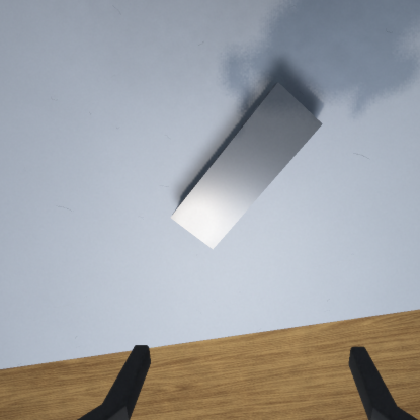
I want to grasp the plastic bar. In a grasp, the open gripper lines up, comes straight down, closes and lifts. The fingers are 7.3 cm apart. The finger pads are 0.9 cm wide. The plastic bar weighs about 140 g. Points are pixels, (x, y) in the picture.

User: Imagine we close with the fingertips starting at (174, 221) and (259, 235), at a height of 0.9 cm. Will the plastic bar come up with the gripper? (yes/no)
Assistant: no
